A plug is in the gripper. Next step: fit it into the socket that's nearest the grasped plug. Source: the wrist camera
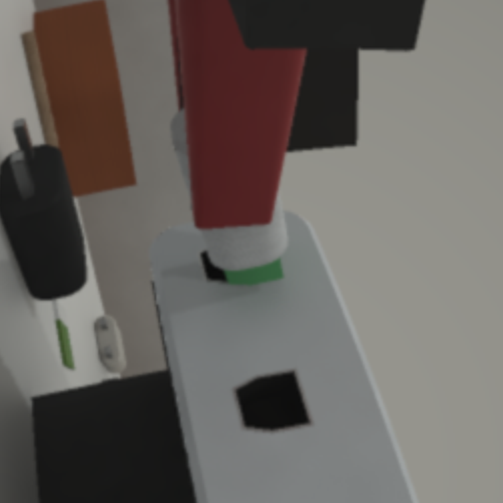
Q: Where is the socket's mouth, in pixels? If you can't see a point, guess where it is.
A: [230, 261]
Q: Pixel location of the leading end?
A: [252, 265]
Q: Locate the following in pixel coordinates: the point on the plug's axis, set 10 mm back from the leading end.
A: [245, 235]
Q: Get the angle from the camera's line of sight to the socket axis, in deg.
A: 44 degrees
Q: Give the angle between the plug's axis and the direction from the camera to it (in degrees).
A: 43 degrees
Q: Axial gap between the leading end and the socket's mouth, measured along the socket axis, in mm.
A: 1 mm
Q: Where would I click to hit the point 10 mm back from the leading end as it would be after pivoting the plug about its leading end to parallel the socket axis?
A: [252, 234]
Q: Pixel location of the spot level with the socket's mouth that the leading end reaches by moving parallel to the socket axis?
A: [252, 268]
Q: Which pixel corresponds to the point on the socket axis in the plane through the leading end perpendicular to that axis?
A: [230, 258]
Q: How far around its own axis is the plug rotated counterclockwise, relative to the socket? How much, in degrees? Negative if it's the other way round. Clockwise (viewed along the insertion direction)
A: -4
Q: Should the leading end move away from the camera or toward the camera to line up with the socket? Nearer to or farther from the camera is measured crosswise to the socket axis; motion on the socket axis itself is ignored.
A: Away
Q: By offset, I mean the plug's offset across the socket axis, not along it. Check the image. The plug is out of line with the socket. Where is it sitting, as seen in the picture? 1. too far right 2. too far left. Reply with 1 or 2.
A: 1
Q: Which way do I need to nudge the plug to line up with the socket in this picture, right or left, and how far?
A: Left, 5 mm
